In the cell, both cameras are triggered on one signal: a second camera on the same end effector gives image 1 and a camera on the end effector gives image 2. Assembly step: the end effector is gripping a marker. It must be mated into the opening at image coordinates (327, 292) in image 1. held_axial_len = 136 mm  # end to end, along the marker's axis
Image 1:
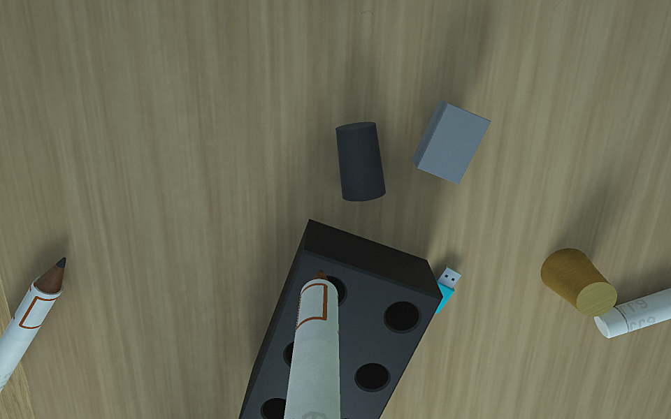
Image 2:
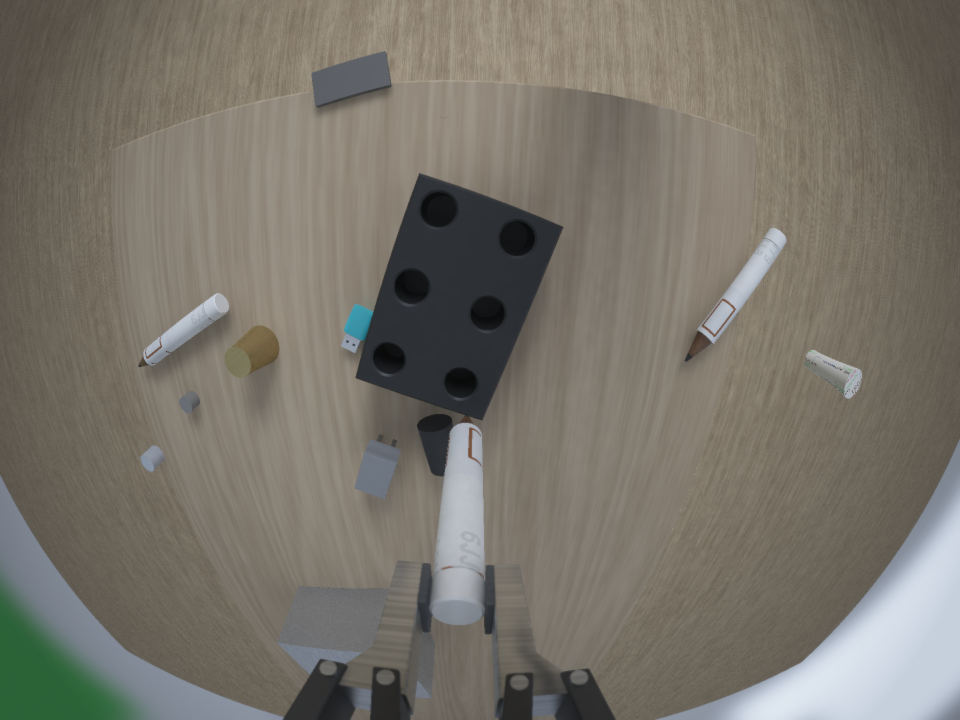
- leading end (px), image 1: [320, 270]
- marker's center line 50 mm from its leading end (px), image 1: [317, 326]
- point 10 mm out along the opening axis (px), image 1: [327, 302]
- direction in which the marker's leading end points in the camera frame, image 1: [-0.01, -0.34, 0.94]
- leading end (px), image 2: [466, 415]
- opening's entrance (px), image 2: [460, 384]
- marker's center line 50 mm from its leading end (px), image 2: [464, 463]
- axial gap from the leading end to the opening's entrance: 0.71 cm
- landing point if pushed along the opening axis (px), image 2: [466, 409]
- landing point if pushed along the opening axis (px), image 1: [321, 264]
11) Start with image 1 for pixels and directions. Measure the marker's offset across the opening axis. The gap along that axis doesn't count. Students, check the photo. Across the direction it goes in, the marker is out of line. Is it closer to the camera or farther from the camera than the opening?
Closer
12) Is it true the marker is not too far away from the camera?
Yes
